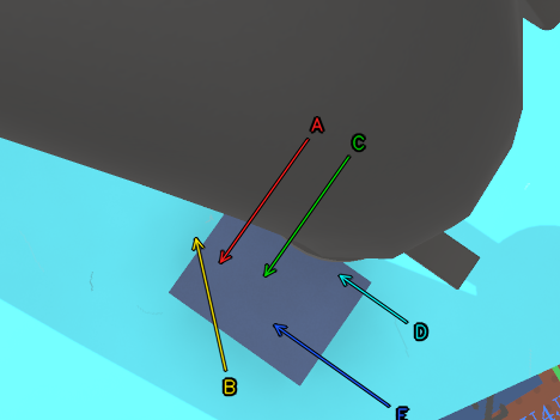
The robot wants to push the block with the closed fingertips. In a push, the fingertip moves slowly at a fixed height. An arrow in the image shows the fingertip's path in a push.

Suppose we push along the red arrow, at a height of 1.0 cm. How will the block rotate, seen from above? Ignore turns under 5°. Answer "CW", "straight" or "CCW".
CCW
